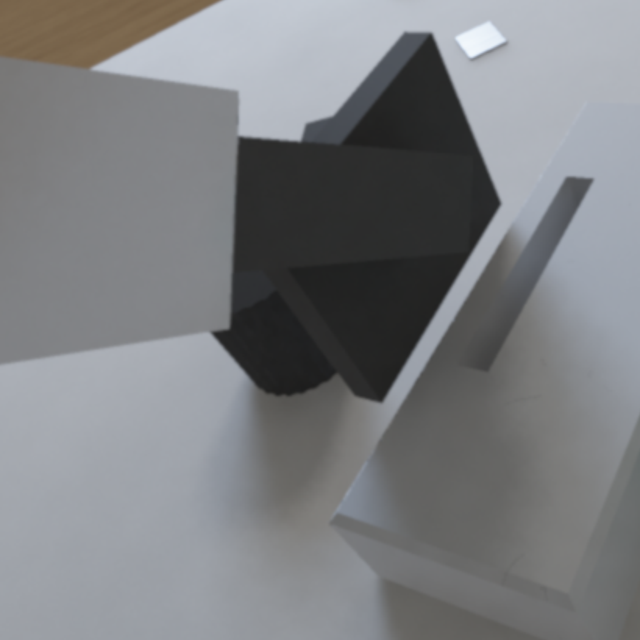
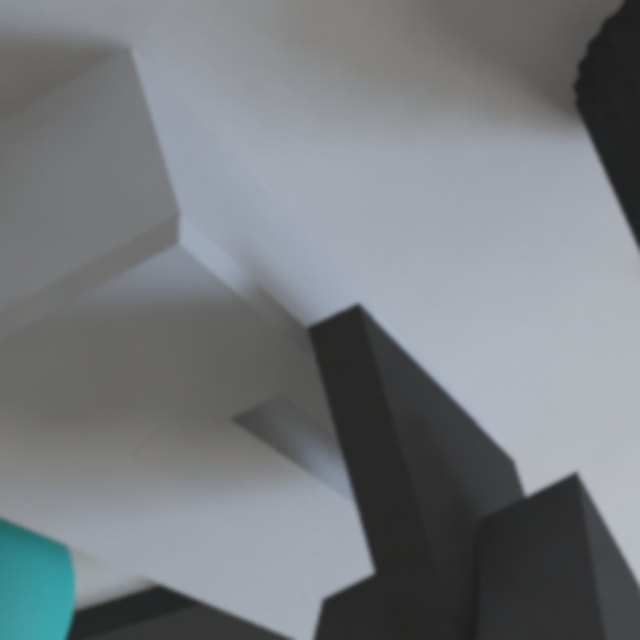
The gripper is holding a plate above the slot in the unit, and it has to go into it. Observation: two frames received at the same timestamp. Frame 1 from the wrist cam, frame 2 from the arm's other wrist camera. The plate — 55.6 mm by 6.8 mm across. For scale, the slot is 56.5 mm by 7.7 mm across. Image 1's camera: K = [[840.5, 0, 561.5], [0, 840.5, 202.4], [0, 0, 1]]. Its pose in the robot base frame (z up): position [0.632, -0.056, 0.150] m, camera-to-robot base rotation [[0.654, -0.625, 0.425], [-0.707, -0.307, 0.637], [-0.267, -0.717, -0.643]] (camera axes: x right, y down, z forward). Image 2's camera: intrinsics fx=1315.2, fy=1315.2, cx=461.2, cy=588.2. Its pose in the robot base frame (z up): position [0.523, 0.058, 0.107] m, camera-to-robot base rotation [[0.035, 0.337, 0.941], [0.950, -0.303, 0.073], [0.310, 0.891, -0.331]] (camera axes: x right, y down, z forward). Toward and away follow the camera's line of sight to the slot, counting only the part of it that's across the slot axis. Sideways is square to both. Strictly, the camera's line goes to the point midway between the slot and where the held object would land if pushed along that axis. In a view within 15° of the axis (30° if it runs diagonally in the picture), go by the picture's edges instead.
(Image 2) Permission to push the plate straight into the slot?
No. Swing the plate's tail end 3 degrees right, pivoting on its leading end. Shift the plate 13 mm left and 17 mm away from the camera. Then slide it straight in.
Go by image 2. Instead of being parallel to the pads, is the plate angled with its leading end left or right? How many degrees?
4 degrees right
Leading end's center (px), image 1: (434, 292)
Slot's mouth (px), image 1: (531, 263)
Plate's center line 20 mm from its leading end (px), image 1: (401, 230)
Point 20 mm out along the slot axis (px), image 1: (502, 198)
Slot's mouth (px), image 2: (348, 473)
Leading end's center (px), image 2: (424, 401)
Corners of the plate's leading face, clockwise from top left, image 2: (306, 325), (358, 301), (514, 458), (473, 476)
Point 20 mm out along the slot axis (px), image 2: (388, 596)
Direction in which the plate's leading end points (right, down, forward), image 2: [-0.27, -0.90, 0.33]
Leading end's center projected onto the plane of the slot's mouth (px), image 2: (420, 390)
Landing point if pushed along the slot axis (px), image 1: (438, 298)
